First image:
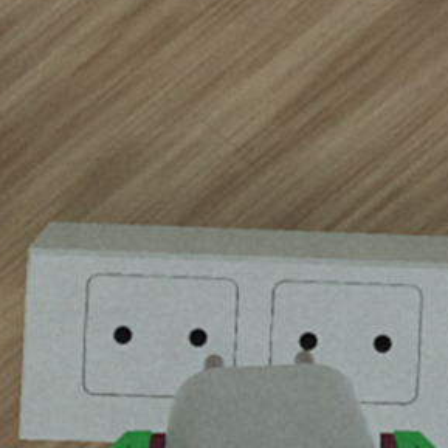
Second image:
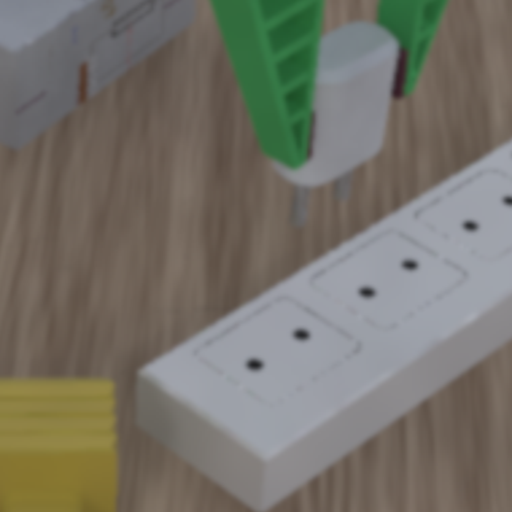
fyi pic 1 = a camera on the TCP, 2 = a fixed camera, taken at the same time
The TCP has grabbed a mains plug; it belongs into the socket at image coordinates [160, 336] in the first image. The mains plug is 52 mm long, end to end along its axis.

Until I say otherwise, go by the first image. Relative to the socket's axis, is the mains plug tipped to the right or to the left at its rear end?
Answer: Right
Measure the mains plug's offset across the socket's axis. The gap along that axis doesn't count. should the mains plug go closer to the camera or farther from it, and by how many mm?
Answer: farther from the camera, 12.5 mm
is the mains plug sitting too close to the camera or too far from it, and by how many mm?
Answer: too close to the camera, 12.5 mm
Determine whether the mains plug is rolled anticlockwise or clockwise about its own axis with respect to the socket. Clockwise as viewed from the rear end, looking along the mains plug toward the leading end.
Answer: Anticlockwise
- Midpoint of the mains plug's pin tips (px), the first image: x=258, y=361
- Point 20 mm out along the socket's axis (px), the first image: x=148, y=380
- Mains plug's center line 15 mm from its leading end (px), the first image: x=263, y=402
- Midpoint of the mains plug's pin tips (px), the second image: x=318, y=210
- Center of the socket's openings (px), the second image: x=278, y=349
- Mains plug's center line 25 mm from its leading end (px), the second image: x=330, y=133
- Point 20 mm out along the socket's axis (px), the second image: x=284, y=293
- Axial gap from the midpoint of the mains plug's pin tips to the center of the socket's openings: 30.1 mm
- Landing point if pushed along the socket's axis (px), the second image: x=309, y=295
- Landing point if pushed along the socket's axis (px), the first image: x=258, y=298
